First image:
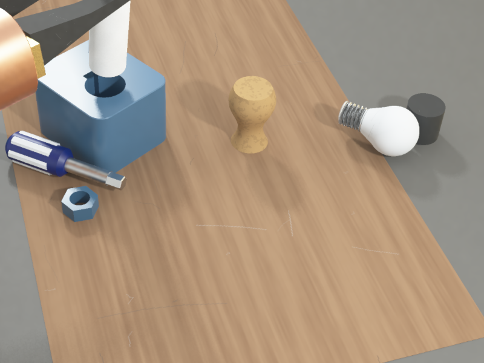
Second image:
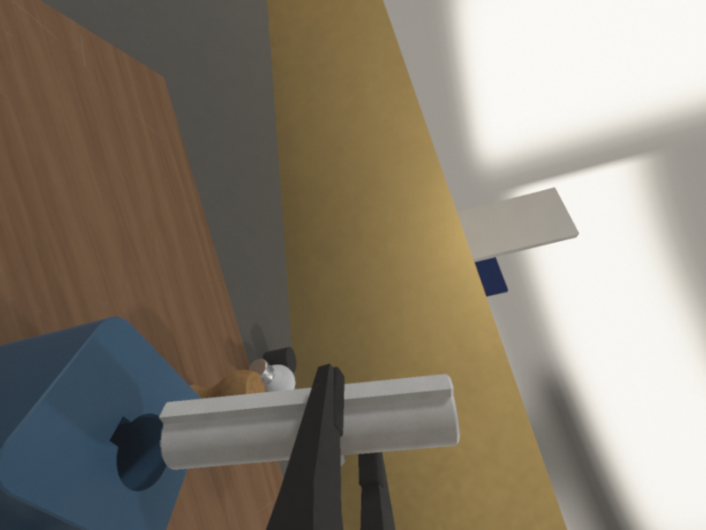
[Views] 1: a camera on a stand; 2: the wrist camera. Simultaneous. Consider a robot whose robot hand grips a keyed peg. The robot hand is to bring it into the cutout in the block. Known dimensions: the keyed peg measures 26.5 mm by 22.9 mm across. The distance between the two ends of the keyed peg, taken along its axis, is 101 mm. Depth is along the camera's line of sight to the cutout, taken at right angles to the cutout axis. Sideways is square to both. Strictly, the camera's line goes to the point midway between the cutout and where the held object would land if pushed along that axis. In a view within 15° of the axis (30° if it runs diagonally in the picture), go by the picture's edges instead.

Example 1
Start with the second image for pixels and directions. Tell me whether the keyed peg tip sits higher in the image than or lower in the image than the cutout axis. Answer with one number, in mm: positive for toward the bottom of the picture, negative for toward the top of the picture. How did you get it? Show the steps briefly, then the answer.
Tip at [178, 434], cutout at [146, 450]
Gap along the axis ≈ 12.6 mm
Pushed straight in, it lands at [149, 439]
Its miss has a component of 10.2 px toward the top of the picture
Scale that way ≈ 2.95 px/mm
Offset = 10.2 / 2.95 = 3.5 mm
So: -3.5

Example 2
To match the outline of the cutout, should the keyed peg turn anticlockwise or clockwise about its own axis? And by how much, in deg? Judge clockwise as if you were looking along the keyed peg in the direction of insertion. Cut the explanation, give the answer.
3° anticlockwise

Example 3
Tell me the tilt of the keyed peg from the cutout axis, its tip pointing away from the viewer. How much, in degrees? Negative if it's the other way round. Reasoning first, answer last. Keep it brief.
If it were straight, the keyed peg would be seen about 52° from end-on
It's seen about 58° from end-on
Its rear end leans 58 - 52 = 6° away from the viewer, so its tip points toward the viewer
So: -6

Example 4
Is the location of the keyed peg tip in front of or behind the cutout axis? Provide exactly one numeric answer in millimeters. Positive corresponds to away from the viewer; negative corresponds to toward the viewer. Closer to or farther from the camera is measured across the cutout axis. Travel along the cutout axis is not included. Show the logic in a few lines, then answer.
The second image: tip at [178, 434], cutout at [146, 450]
The first image: tip at [107, 65], cutout at [105, 84]
Let g be the gap along the axis, d the offset away from the second image's camera, and s the offset downward in the second image
s ≈ -3.5 mm
In the second image it looks 10.1 mm out along the axis: 0.74 g + 0.67 d + 0.01 s = 10.1
In the first image it looks 2.2 mm across the axis (right is positive): 0.95 d - 0.32 s = 2.2
Solving: g = 12.7 mm, d = 1.1 mm
So: 1.1
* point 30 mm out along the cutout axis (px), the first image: [102, 45]
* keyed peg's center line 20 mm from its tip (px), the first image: [108, 41]
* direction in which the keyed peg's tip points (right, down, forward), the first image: [-0.15, 0.64, 0.76]
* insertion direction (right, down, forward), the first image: [-0.05, 0.72, 0.70]
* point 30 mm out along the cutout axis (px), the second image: [218, 437]
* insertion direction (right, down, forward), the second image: [-0.96, 0.24, 0.15]
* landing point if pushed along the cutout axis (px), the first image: [108, 81]

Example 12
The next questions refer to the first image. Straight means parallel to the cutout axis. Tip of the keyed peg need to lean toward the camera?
Yes

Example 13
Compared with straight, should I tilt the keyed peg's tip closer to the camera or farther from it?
Closer to the camera.

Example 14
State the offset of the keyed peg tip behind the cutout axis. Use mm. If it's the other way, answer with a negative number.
2.9
